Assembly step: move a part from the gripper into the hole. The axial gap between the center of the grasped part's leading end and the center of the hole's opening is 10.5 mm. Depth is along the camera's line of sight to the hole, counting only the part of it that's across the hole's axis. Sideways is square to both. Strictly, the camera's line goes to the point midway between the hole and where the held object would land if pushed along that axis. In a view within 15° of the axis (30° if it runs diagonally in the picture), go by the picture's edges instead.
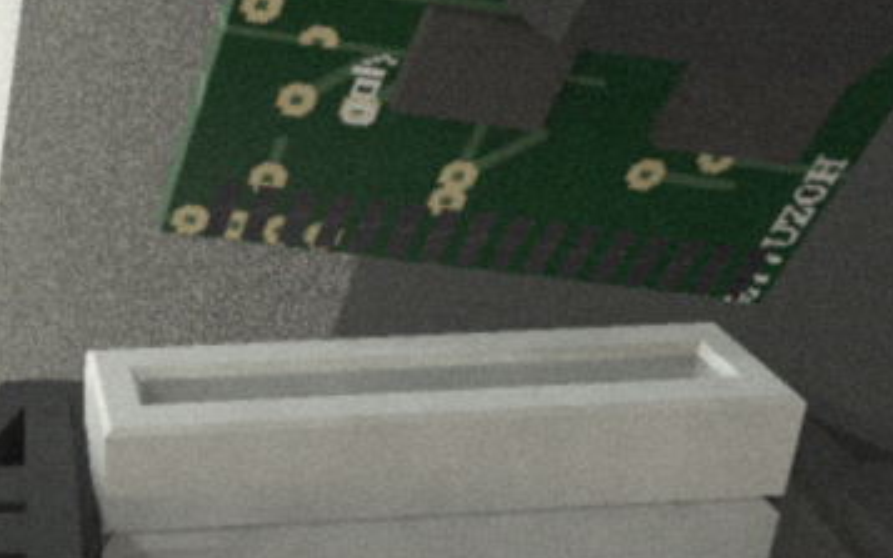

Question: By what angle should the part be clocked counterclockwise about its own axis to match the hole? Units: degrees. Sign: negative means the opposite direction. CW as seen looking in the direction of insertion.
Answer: 1
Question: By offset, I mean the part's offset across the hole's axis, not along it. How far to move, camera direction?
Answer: 5.5 mm away from the camera.
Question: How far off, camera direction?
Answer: 5.5 mm too close to the camera.
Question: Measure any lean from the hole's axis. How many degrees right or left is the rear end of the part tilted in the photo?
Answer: 15° right.
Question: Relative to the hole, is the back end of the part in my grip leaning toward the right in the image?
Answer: Yes
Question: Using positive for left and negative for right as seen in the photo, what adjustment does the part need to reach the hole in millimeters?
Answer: +0.9 mm
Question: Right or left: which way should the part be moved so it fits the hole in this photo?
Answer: left
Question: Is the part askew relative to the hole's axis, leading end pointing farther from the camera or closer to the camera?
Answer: farther
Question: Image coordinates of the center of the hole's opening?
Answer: (433, 371)
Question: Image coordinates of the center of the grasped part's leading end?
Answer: (464, 261)
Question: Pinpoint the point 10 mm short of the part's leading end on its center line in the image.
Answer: (538, 112)
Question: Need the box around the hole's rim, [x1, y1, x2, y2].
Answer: [140, 345, 727, 398]
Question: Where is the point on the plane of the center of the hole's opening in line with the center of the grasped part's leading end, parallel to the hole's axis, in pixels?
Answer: (443, 424)
